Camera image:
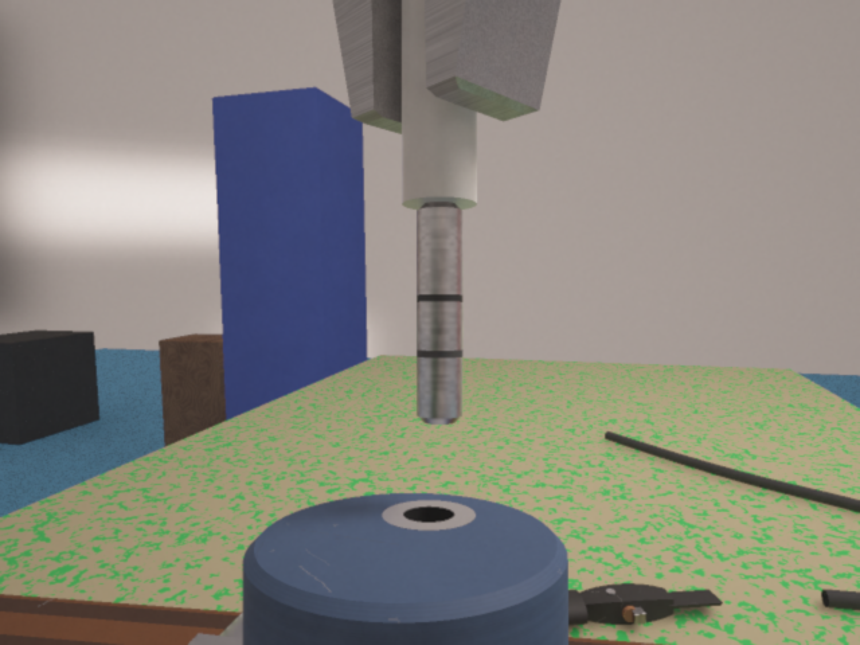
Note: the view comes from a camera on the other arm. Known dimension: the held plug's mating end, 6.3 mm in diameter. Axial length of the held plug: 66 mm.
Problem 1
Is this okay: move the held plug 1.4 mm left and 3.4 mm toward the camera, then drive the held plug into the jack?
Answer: Yes. It's already straight, so go ahead.
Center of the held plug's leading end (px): (439, 422)
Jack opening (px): (428, 514)
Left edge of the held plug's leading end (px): (423, 422)
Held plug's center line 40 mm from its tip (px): (439, 132)
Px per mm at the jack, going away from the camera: 2.4
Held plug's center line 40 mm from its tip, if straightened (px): (439, 132)
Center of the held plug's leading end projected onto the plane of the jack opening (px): (439, 506)
